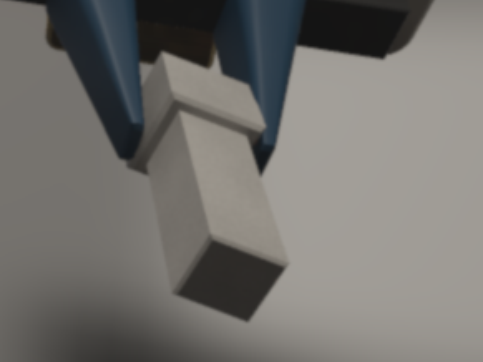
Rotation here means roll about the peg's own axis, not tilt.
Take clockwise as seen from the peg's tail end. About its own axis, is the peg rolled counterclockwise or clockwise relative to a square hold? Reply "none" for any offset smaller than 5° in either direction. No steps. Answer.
Counterclockwise

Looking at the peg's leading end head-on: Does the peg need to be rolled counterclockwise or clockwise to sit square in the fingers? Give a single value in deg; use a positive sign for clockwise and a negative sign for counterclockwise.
-13
